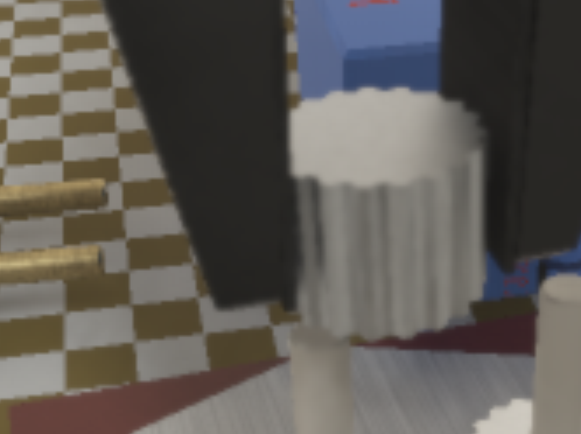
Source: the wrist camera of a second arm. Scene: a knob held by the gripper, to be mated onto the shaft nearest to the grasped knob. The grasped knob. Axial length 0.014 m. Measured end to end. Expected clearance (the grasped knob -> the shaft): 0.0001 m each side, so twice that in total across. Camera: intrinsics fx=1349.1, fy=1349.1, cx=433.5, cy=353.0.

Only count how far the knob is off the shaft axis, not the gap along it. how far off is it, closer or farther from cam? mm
farther, 0.8 mm

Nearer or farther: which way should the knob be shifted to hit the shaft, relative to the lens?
Nearer

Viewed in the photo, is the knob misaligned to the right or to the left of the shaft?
Right

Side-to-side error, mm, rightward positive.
5.5 mm

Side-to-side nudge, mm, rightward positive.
-5.5 mm
